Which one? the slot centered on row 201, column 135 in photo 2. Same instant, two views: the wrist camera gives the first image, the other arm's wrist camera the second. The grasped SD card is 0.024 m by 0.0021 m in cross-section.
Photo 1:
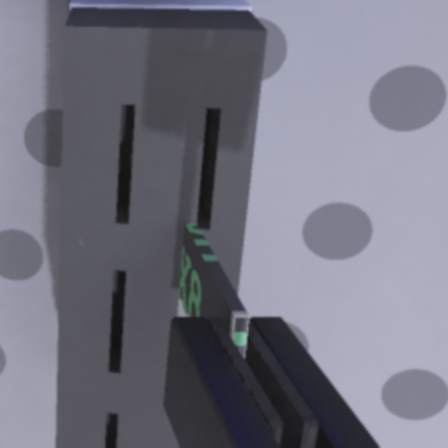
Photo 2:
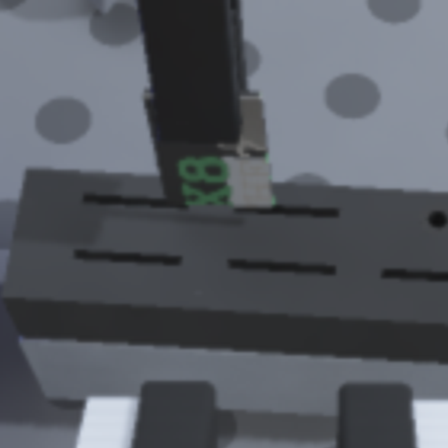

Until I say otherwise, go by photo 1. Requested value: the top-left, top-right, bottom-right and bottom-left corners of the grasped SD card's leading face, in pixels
(184, 222), (196, 222), (186, 338), (175, 338)
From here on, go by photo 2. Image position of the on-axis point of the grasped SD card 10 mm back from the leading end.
(214, 170)
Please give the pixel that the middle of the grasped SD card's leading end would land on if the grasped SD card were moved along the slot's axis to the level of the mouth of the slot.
(221, 218)
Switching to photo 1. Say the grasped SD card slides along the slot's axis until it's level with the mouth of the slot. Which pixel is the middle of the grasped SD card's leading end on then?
(183, 264)
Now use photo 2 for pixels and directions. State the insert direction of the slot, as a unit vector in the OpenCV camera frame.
[-0.01, 0.37, 0.93]
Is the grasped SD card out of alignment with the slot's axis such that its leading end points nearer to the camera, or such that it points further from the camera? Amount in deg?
8.1 deg nearer
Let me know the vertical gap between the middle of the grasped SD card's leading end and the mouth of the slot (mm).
6.2
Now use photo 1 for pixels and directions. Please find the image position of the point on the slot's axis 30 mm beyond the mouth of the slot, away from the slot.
(230, 249)
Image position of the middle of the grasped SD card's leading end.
(185, 281)
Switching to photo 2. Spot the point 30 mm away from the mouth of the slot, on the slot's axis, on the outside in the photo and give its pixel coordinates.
(115, 117)
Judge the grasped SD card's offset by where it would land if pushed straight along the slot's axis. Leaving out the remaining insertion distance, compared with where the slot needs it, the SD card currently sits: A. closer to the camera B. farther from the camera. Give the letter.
A
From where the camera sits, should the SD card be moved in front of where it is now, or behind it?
behind
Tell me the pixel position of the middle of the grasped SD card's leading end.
(219, 202)
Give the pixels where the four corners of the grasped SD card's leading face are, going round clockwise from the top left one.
(167, 197), (273, 200), (272, 207), (166, 204)
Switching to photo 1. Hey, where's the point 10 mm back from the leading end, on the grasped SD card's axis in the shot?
(198, 309)
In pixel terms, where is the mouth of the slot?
(208, 170)
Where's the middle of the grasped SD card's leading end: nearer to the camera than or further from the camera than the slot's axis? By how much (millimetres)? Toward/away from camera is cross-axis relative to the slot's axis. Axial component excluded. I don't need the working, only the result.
18.7 mm further
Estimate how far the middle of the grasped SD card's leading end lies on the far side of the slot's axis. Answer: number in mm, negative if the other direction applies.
18.7
